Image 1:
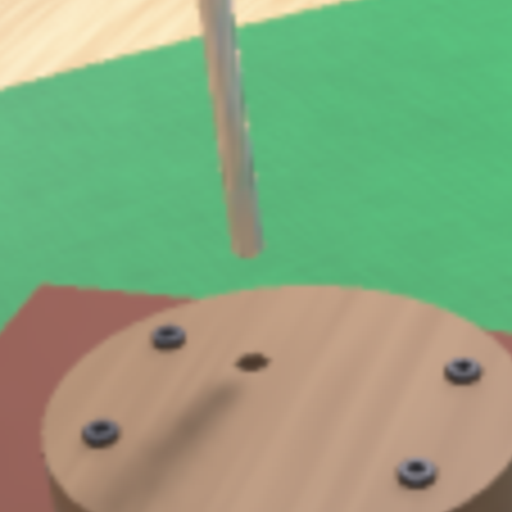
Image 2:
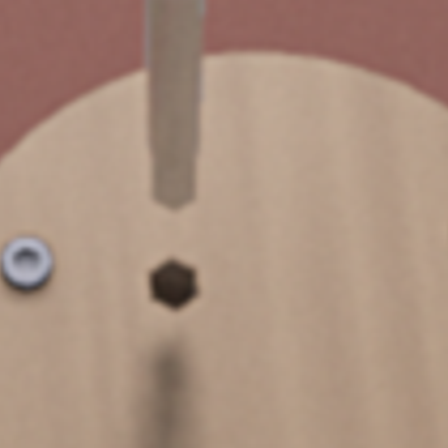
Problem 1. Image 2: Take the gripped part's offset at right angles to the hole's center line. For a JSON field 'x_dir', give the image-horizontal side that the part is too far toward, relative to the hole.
left

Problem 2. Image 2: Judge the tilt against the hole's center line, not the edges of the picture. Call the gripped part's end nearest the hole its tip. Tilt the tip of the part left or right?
Left

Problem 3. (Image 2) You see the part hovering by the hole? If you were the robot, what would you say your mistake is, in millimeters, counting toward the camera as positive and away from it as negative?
-3.1 mm

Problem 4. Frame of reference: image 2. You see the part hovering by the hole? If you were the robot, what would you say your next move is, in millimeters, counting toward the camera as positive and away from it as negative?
+3.1 mm
